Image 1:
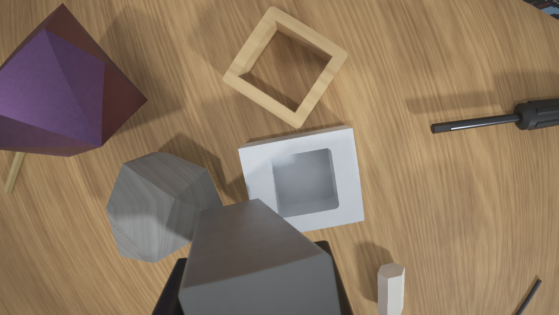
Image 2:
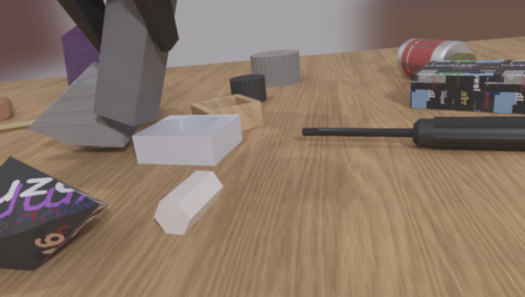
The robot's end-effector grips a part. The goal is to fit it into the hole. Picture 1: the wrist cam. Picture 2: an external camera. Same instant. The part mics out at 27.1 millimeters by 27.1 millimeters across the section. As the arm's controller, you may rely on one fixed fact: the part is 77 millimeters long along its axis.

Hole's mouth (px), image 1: [304, 184]
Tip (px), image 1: [236, 234]
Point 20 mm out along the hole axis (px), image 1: [305, 199]
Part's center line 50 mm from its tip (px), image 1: [251, 280]
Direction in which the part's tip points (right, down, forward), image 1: [-0.22, 0.01, 0.97]
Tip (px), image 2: [126, 115]
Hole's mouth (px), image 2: [189, 124]
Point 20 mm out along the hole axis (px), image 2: [183, 91]
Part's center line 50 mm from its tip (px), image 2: [138, 29]
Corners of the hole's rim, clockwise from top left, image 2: [156, 131], [179, 118], [219, 117], [199, 131]
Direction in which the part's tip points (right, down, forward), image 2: [-0.23, 0.93, 0.30]
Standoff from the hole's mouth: 9.8 mm
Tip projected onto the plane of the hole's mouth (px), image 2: [130, 131]
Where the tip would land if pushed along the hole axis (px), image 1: [240, 225]
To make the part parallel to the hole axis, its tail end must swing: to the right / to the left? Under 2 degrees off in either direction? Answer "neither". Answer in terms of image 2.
Left
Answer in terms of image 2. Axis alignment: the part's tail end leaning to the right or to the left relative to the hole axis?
Right
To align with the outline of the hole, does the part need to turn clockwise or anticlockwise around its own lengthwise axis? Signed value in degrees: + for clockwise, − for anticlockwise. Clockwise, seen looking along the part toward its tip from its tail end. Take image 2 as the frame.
0
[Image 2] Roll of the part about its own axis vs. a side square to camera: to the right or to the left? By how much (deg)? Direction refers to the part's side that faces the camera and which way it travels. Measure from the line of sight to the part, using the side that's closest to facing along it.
Left, 33 degrees
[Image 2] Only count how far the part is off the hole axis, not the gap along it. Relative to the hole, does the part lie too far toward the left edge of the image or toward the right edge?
It lies too far toward the left edge.
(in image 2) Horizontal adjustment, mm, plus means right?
34.6 mm
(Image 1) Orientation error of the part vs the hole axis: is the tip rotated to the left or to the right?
Left
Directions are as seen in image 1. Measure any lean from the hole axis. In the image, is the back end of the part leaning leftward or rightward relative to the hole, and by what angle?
Rightward, 13°
